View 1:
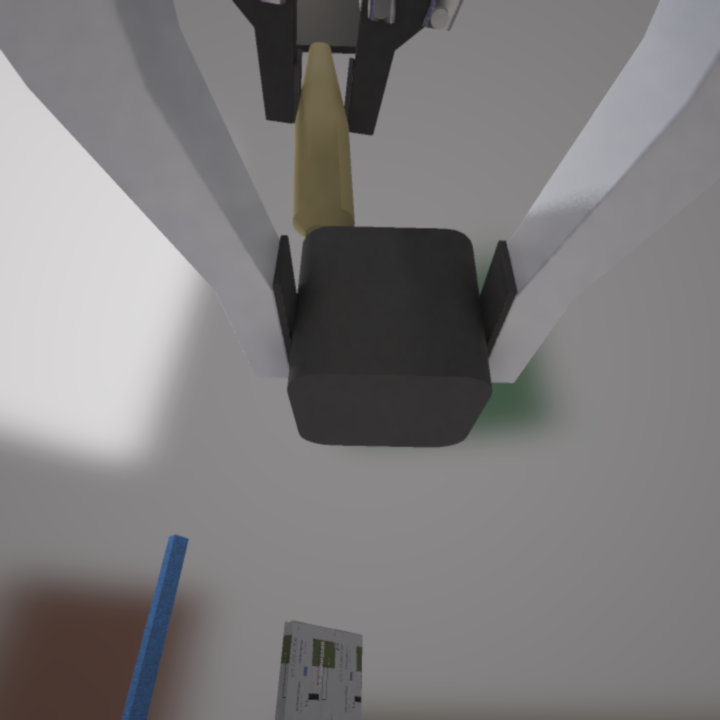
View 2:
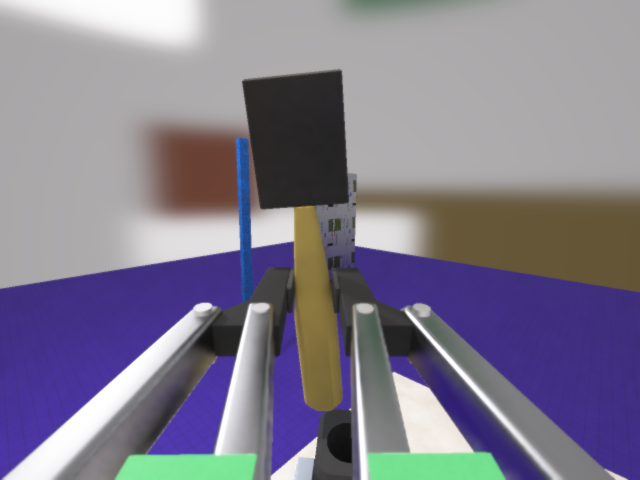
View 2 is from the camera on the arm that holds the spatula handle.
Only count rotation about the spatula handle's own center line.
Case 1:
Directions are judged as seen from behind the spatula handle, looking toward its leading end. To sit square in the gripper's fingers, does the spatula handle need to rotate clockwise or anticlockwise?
Anticlockwise
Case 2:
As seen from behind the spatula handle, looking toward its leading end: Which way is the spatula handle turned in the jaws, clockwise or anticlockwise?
Clockwise
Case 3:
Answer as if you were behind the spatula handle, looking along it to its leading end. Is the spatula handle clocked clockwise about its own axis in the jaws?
Yes
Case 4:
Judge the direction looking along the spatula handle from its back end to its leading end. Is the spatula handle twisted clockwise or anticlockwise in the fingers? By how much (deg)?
Clockwise, 4.4°
